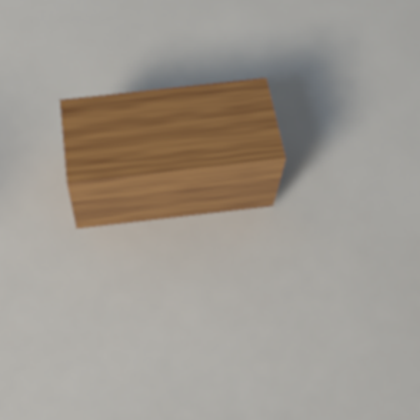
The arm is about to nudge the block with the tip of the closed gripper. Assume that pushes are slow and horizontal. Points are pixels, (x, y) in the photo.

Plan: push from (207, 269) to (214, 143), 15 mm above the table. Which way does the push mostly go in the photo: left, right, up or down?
up

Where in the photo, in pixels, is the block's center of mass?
(169, 154)

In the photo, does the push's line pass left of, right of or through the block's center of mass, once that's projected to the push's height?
Right of it

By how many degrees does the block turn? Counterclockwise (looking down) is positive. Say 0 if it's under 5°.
39
